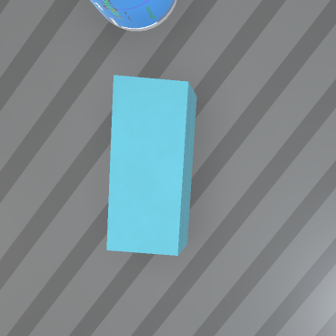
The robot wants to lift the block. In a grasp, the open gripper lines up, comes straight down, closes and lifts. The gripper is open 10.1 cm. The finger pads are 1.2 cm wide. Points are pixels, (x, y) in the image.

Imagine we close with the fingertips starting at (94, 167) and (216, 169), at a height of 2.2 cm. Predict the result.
It's held firmly, and lifts cleanly.
